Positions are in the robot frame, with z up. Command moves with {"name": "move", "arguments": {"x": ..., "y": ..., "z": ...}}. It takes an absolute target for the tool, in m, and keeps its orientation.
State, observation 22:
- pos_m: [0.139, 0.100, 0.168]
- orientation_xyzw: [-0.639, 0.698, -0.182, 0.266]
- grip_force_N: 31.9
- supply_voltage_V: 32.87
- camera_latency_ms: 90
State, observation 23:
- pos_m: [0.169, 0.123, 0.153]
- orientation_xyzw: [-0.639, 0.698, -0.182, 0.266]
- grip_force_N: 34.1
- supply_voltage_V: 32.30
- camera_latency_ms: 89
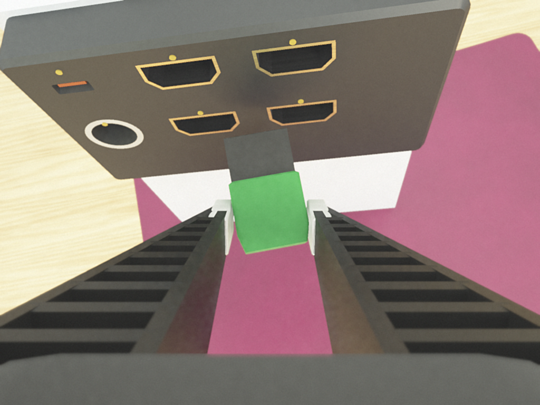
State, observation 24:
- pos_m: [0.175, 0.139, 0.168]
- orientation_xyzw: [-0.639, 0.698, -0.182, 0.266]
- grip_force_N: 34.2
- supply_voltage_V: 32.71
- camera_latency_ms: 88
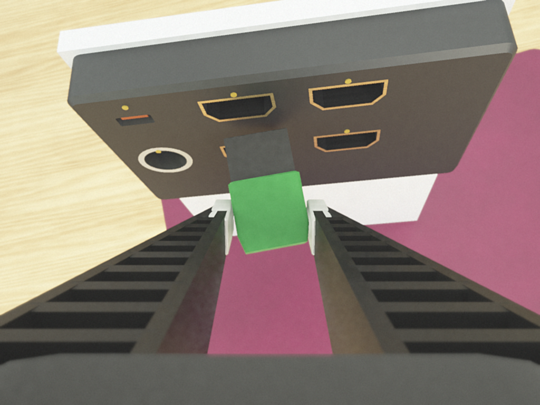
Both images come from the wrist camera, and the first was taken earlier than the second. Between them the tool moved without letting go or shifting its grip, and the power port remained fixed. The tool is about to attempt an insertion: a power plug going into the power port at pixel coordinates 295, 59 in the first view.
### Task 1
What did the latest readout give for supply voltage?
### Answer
32.71 V

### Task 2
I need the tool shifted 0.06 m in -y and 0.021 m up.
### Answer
{"name": "move", "arguments": {"x": 0.175, "y": 0.079, "z": 0.189}}

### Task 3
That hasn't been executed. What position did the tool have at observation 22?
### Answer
[0.139, 0.100, 0.168]
